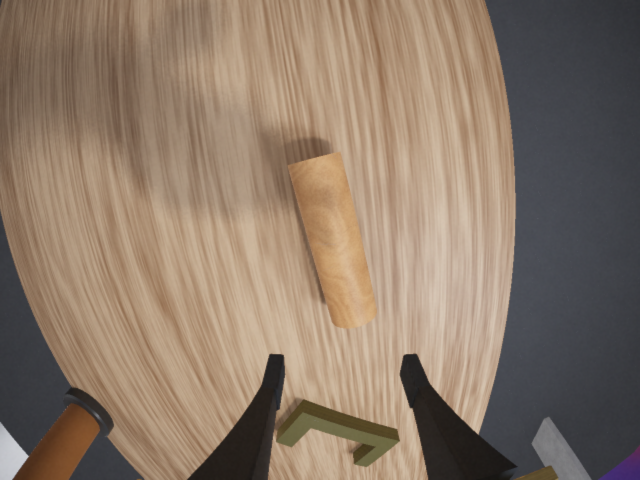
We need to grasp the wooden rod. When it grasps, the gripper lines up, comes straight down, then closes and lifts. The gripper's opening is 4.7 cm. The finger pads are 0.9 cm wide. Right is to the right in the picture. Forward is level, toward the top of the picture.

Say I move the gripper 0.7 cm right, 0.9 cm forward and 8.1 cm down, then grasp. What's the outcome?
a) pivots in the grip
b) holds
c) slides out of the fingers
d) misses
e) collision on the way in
d

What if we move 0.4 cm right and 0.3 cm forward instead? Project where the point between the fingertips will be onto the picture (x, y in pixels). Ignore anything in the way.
[354, 360]

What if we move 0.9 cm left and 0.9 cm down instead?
[322, 352]

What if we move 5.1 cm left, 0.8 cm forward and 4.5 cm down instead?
[242, 297]

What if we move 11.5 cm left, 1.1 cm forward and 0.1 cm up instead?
[95, 324]
